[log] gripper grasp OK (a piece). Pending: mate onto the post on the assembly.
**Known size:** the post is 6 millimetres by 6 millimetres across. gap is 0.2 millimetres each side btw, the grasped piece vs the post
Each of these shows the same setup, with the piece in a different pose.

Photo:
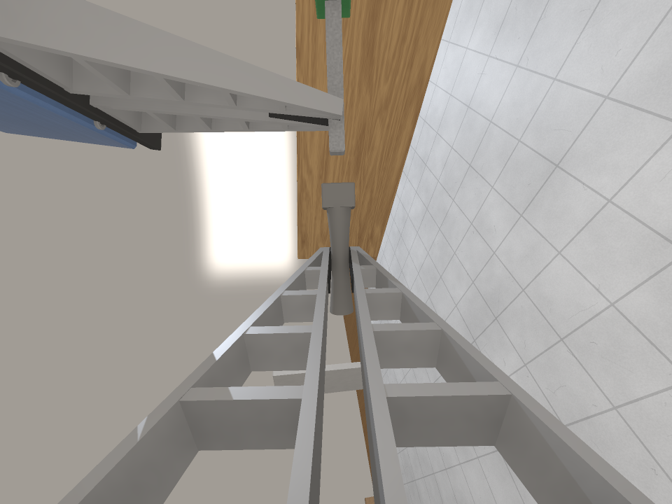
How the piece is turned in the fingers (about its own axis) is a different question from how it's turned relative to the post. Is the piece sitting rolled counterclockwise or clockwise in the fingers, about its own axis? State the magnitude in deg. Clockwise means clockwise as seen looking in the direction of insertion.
0°
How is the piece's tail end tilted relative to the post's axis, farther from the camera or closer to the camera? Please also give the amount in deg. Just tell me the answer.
0°

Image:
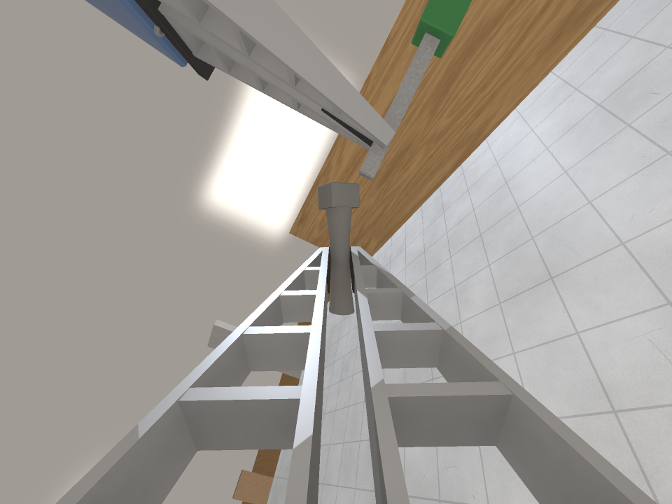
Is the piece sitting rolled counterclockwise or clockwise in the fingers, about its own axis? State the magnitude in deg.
30° clockwise
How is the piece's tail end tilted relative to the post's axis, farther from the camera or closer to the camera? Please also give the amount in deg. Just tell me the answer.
2° closer

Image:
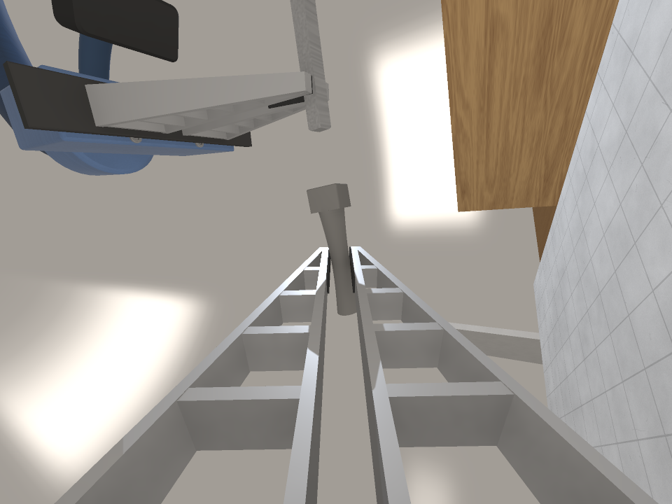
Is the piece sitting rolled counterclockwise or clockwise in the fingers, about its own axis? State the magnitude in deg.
23° counterclockwise
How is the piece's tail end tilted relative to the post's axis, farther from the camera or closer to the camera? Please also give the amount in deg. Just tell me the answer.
3° closer
